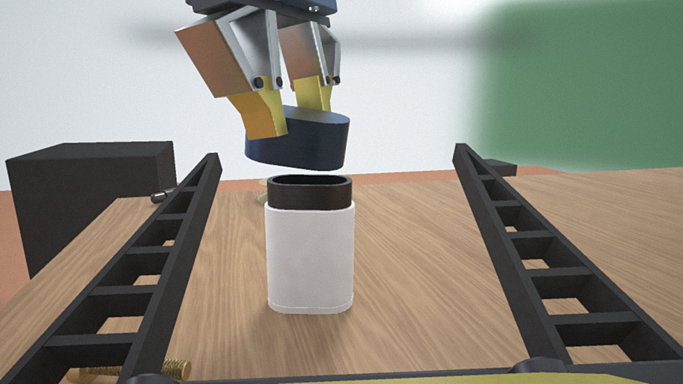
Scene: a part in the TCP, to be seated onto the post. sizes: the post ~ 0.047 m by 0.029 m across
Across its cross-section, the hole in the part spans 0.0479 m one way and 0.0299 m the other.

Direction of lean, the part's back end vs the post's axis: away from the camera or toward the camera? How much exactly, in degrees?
toward, 8°

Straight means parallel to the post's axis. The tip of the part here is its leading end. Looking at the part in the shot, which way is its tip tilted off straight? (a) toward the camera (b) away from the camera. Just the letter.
b

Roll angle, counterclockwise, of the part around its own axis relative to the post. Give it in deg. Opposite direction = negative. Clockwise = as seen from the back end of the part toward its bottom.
-1

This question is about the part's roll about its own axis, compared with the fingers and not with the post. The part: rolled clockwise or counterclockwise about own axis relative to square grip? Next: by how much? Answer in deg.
counterclockwise, 21°

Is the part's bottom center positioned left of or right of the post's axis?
left

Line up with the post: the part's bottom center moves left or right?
right

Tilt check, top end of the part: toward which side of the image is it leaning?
Right

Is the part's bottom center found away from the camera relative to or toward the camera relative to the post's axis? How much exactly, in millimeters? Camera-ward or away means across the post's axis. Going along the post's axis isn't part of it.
Can't tell exactly from this view: probably between 6 mm toward and 5 mm away. I'd look again from closer, or from another side.

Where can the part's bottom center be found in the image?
x=295, y=158

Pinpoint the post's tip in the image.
x=309, y=179

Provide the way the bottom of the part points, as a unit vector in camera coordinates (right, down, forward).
[-0.14, 0.92, 0.36]

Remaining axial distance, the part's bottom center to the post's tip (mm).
13 mm

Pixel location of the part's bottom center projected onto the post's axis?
x=309, y=156

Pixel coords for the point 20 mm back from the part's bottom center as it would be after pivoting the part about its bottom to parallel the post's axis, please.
x=294, y=120

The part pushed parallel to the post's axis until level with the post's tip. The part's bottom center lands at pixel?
x=295, y=181
